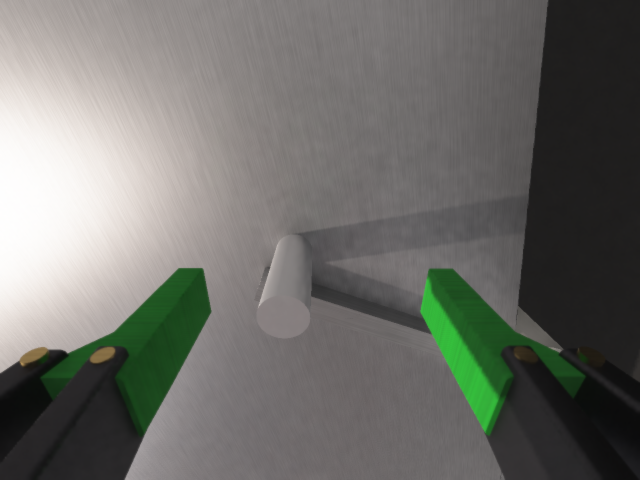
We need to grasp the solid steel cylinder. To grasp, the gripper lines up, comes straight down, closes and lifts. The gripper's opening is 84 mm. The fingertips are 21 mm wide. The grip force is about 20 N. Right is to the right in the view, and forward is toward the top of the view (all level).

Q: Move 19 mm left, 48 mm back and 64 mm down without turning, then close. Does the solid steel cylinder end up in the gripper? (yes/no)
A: yes

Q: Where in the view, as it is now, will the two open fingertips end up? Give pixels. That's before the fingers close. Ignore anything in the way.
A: (225, 296) and (351, 296)

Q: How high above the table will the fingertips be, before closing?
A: 64 mm
